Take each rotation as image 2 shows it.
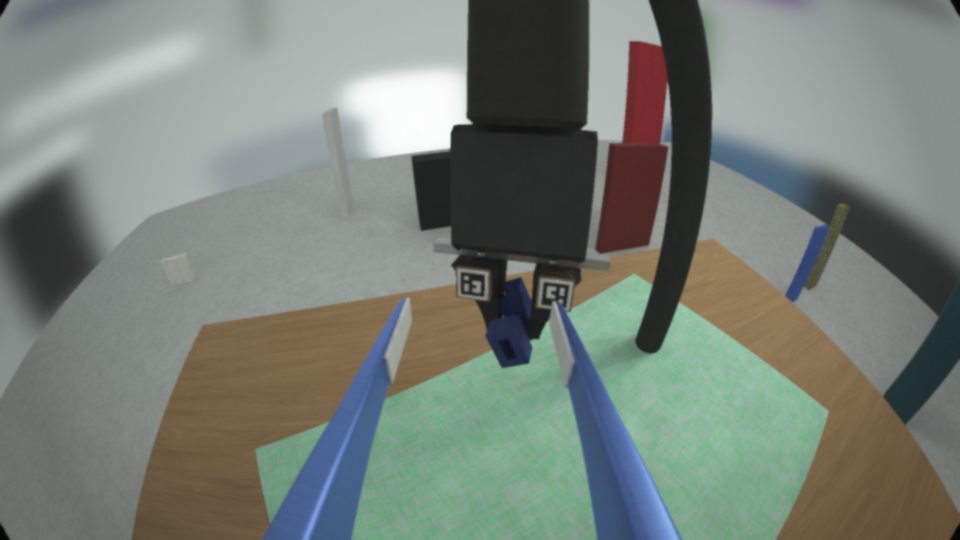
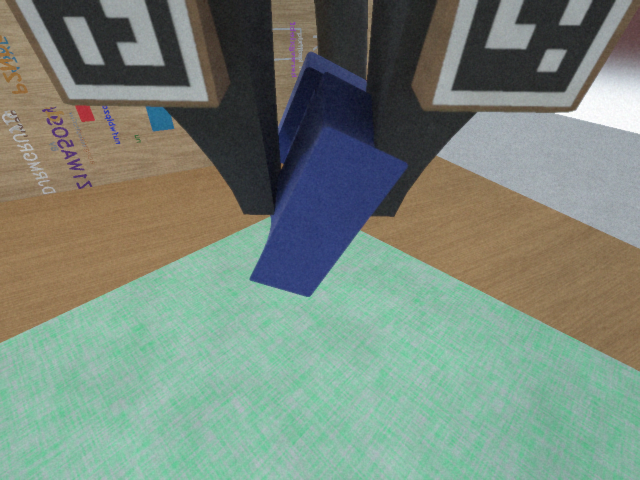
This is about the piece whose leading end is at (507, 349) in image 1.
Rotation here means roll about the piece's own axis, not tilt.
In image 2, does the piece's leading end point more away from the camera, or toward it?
away
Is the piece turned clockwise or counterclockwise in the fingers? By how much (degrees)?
clockwise, 25 deg
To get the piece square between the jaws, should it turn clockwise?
no
